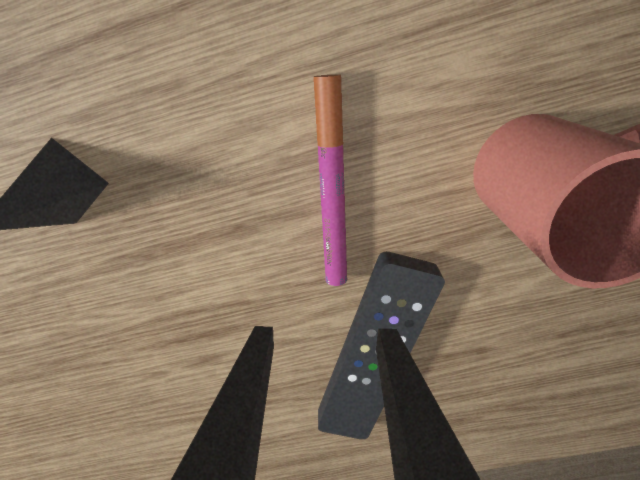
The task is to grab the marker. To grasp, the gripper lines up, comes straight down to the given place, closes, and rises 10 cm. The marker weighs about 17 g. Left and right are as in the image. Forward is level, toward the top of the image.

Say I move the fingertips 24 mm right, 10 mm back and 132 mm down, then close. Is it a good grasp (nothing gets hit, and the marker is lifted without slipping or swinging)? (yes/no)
no

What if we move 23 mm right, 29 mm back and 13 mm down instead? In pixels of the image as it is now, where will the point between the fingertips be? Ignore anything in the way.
[378, 369]

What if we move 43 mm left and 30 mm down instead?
[228, 292]
